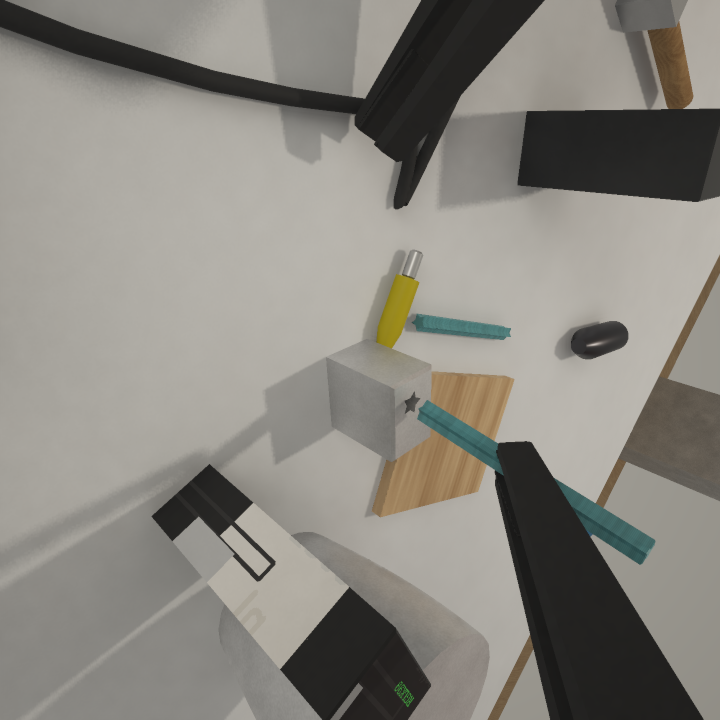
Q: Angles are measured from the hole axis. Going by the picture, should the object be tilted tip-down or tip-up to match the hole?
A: tip-down
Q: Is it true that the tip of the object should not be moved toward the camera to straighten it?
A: Yes
